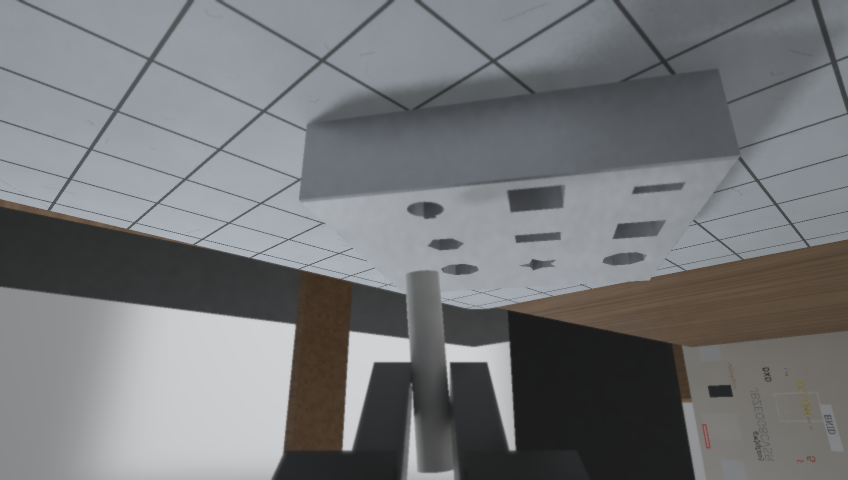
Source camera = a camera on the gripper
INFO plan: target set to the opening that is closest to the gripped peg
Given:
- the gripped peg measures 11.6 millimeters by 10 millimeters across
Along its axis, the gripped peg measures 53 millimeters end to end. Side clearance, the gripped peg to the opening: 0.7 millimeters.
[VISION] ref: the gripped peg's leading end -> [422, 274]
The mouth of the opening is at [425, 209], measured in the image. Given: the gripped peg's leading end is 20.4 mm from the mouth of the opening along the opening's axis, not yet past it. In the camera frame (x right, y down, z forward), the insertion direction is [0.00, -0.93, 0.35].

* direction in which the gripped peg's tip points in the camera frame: [-0.08, -0.95, 0.29]
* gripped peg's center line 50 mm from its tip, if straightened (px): [420, 460]
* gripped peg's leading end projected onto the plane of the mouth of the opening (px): [422, 210]

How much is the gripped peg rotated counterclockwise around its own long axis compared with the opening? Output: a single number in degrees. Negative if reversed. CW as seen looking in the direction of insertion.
-13

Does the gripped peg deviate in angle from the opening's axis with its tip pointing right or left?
left

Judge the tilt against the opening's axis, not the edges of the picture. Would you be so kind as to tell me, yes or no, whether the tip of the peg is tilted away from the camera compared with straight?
No

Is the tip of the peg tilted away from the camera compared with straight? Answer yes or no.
no
